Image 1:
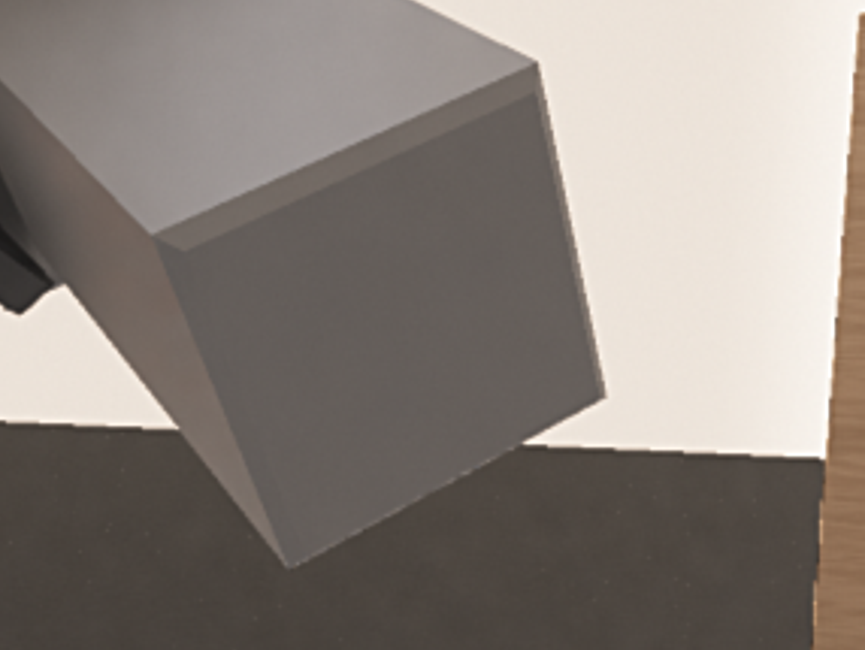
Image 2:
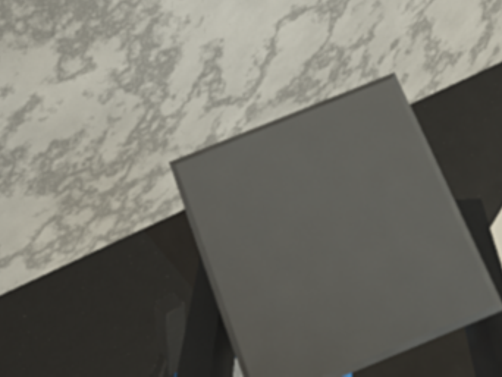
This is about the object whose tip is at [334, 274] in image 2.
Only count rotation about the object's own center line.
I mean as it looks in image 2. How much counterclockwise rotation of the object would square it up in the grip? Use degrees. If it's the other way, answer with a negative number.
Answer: -19.8
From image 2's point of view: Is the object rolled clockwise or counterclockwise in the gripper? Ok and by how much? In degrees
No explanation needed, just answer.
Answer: counterclockwise, 19.8°
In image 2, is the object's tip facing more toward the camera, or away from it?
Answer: away
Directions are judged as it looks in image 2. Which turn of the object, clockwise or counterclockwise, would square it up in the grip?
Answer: clockwise
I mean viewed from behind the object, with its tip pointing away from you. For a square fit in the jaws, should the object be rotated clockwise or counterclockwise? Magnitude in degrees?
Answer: clockwise, 19.8°
